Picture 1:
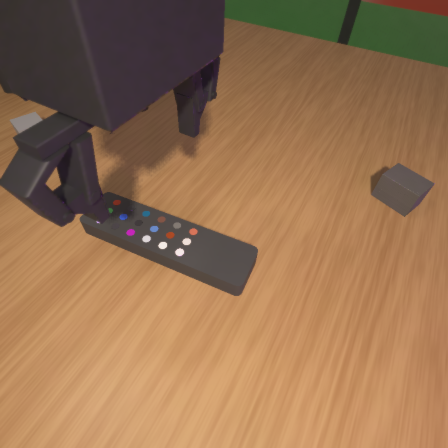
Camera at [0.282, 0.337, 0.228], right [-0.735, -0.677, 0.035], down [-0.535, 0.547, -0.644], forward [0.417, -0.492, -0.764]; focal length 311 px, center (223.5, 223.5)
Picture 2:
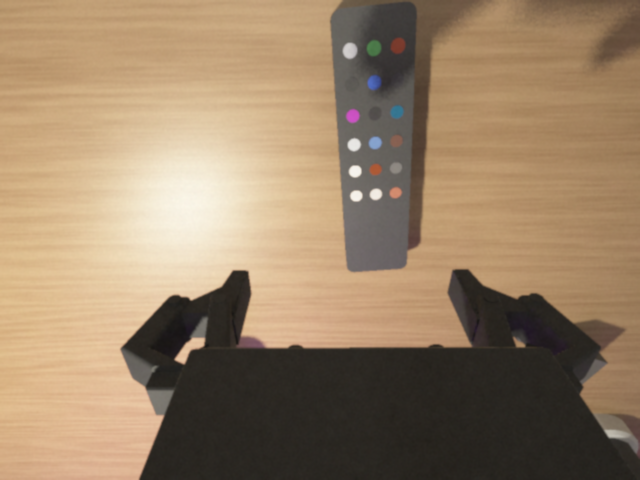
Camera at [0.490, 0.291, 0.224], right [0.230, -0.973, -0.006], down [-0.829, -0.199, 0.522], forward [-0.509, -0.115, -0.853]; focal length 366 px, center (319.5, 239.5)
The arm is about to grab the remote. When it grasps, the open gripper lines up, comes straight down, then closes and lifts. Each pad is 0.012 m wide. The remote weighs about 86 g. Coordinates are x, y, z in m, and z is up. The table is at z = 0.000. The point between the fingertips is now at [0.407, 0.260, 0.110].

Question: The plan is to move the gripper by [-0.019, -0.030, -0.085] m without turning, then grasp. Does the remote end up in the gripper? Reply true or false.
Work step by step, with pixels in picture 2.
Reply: Open fingertips: [316, 229] and [441, 228]
Their height above the table: 0.025 m
Way in: clear.
Between the pads: nothing. They close 0.008 m short of it.
Answer: false
